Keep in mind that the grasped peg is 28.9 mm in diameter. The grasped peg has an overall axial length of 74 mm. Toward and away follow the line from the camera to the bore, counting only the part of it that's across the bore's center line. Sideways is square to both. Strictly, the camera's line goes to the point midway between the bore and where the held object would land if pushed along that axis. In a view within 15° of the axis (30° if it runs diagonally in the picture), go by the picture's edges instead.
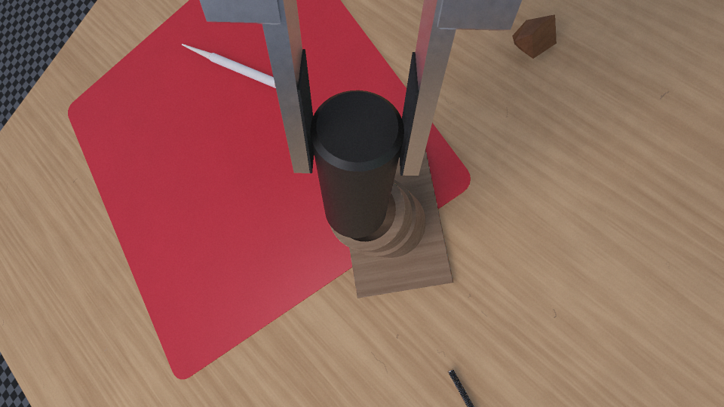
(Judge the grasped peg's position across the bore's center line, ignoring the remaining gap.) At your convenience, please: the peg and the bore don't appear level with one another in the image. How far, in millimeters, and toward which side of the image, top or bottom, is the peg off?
Toward the bottom, 1.7 mm

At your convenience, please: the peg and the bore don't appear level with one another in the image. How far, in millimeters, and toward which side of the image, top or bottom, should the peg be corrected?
Toward the top, 1.7 mm

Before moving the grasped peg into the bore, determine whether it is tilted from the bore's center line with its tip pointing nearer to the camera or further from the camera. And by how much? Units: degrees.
further, 11°

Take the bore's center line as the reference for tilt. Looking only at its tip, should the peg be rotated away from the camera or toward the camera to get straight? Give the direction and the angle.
Toward the camera, 11°

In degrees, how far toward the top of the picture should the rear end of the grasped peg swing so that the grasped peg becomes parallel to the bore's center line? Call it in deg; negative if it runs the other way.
-19

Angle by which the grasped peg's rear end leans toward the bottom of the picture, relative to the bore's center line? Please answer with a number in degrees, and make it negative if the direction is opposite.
-19
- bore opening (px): (365, 210)
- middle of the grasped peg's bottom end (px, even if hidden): (355, 209)
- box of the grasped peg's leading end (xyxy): [329, 185, 381, 235]
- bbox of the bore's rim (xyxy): [336, 180, 395, 241]
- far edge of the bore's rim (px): (338, 198)
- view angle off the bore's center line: 18°
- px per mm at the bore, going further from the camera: 1.9
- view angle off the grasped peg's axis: 20°
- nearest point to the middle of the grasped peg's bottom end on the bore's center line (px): (357, 206)
